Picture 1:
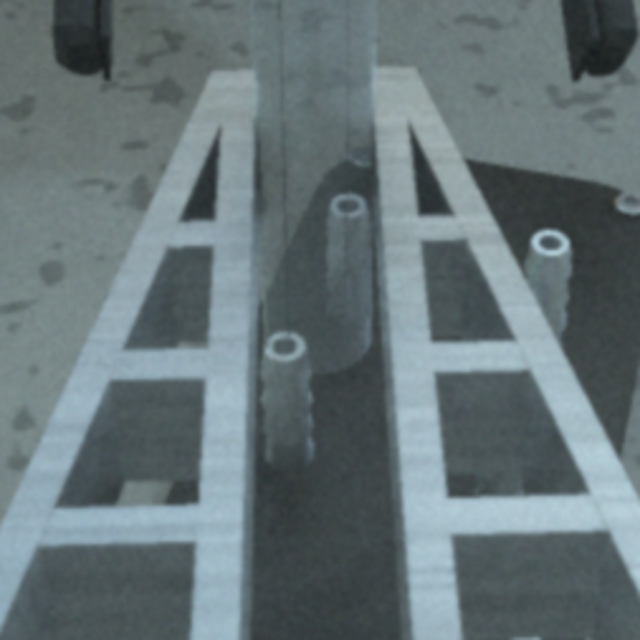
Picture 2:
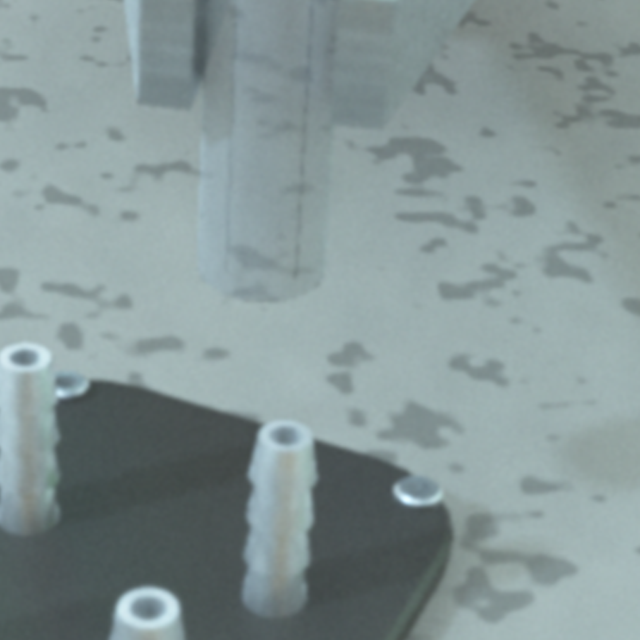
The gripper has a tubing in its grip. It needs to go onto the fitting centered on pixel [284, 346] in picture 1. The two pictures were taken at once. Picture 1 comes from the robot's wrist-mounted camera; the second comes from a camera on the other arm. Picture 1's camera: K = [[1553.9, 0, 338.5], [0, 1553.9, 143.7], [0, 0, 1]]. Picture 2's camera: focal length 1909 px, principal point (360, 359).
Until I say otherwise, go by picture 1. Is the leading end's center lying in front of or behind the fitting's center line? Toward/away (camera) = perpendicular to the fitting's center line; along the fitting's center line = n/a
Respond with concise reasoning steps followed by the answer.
Picture 1: leading end at (317, 338), fitting at (284, 346)
Picture 2: leading end at (261, 270), fitting at (285, 435)
Let g be the gap along the axis, d the offset away from picture 1's camera, and s the offset to the right in picture 1
s ≈ 3.6 mm
In picture 1 it looks 0.6 mm out along the axis: 0.7 g + 0.71 d - 0.01 s = 0.6
In picture 2 it looks 14.5 mm out along the axis: 0.82 g - 0.57 d + 0.03 s = 14.5
Solving: g = 10.8 mm, d = -9.7 mm
=> in front
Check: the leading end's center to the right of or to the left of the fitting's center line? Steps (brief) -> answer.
Leading end at (317, 338), fitting at (284, 346)
Gap along the axis ≈ 10.8 mm
Pushed straight on, it lands at (319, 408)
Its miss has a component of 32.5 px to the right
Scale that way ≈ 8.9 px/mm
Offset = 32.5 / 8.9 = 3.7 mm
=> right
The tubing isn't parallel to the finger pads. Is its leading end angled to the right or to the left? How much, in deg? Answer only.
0 degrees
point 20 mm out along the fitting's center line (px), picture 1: (279, 213)
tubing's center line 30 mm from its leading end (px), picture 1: (314, 108)
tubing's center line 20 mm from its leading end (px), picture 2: (271, 64)
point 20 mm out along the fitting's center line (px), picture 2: (299, 237)
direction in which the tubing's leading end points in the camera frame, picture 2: [-0.07, 0.83, 0.55]
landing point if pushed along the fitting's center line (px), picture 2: (255, 371)
